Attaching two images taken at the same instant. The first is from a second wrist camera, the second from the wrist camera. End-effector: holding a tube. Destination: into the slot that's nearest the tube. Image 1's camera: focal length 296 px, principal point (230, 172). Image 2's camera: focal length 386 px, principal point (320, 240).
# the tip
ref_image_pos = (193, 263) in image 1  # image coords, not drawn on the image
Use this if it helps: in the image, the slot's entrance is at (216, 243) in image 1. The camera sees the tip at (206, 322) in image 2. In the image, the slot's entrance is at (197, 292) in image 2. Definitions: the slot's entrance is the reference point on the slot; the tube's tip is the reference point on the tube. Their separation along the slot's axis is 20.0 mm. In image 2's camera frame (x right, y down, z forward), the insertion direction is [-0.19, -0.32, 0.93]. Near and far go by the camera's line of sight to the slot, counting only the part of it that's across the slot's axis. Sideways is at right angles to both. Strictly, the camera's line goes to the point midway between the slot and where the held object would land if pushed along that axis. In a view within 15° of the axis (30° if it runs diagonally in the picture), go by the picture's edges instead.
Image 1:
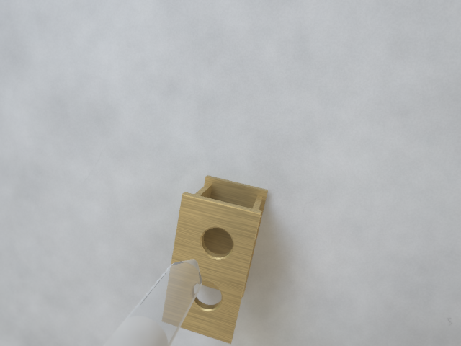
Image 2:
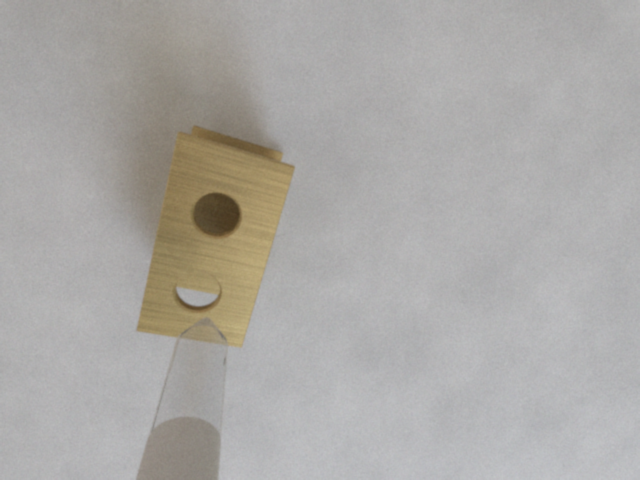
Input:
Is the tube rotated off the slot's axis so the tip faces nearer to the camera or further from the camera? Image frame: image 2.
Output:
Nearer
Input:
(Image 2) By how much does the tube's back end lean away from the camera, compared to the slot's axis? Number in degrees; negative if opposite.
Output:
2
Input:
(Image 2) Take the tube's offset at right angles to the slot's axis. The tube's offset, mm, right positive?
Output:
4.5 mm
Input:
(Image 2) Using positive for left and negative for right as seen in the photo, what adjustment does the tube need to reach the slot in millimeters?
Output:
+4.5 mm
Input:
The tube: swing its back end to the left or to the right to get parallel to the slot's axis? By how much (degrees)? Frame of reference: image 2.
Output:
0°
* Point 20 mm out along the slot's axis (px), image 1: (204, 264)
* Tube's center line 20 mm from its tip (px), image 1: (175, 290)
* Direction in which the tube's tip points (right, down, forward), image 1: [0.18, -0.16, 0.97]
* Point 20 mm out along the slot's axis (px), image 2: (190, 322)
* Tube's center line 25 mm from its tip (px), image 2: (196, 379)
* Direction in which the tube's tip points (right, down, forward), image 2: [-0.17, -0.35, 0.92]
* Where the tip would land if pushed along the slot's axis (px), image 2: (211, 292)
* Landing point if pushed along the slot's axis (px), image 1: (207, 242)
